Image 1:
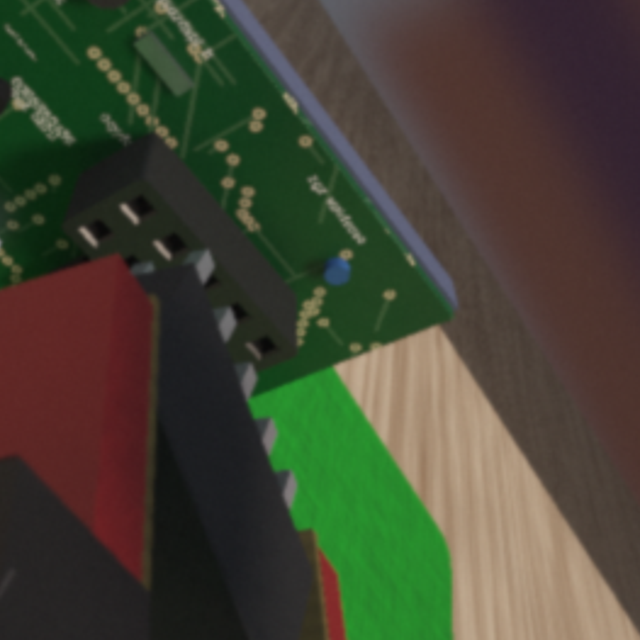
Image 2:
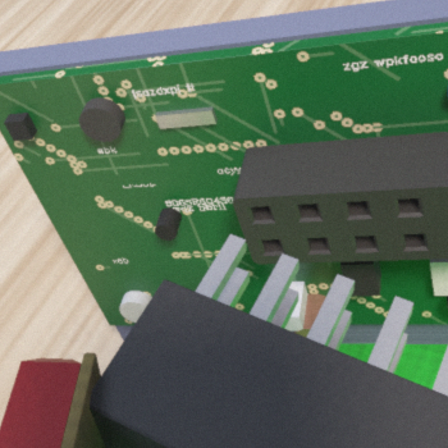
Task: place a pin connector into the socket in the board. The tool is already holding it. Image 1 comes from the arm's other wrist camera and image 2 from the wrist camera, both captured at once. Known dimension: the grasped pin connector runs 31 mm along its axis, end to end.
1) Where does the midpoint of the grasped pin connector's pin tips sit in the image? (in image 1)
(216, 375)

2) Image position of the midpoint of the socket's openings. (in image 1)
(182, 291)

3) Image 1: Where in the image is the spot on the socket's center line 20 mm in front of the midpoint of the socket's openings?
(168, 392)

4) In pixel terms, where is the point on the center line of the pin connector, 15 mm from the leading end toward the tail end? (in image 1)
(181, 446)

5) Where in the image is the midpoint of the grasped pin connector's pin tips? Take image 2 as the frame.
(344, 298)

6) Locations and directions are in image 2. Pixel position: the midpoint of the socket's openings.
(361, 227)

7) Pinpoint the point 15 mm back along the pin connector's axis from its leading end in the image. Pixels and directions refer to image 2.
(300, 392)

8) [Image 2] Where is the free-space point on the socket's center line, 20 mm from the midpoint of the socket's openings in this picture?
(353, 329)

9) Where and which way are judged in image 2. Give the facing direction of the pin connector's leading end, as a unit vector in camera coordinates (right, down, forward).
[0.46, -0.67, 0.58]

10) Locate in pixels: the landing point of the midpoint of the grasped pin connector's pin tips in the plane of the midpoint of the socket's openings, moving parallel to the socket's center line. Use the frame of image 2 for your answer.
(353, 193)

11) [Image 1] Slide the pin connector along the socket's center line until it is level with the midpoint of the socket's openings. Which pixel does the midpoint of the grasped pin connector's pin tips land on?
(225, 271)

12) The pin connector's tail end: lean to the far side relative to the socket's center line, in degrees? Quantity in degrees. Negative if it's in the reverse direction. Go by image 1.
-12

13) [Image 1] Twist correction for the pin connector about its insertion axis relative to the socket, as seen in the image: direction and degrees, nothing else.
counterclockwise 13°

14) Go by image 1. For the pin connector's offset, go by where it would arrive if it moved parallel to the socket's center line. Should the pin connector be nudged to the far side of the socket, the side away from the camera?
Yes

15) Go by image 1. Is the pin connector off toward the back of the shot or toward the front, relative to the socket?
Toward the front

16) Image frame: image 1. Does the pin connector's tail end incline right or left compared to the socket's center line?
left

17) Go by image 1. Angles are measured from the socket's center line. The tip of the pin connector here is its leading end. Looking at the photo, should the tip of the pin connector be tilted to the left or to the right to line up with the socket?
To the left.

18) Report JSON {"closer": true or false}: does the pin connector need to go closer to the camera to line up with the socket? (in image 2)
{"closer": false}

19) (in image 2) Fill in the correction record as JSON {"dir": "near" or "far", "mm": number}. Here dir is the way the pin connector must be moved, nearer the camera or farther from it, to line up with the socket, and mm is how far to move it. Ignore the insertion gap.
{"dir": "far", "mm": 7.7}
